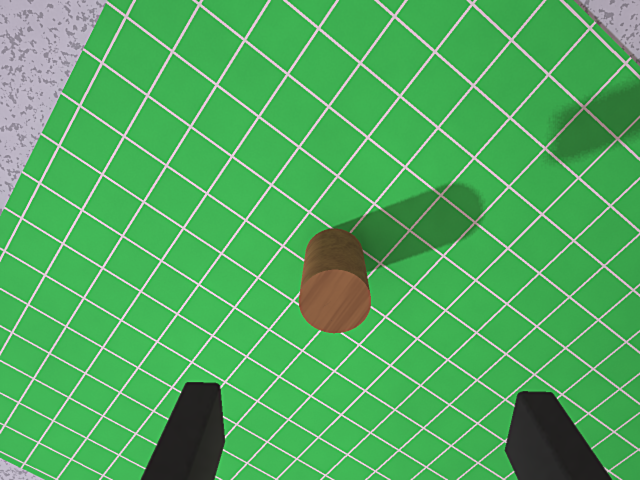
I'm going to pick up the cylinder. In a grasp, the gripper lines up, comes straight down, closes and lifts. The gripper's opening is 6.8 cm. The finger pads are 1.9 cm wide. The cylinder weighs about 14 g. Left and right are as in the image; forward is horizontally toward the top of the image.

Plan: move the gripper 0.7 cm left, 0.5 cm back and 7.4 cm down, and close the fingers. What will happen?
It's held firmly, and lifts cleanly.

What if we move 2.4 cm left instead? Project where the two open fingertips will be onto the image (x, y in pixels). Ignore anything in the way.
(123, 410) and (406, 418)

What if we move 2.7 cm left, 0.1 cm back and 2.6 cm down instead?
(154, 350) and (383, 356)

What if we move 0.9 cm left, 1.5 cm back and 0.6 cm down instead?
(200, 437) and (456, 445)

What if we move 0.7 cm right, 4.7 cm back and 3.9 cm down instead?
(278, 434) and (467, 440)

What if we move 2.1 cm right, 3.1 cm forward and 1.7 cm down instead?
(314, 265) and (590, 272)

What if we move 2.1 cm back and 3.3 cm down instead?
(252, 389) and (460, 395)

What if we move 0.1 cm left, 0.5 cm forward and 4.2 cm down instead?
(250, 306) and (460, 311)
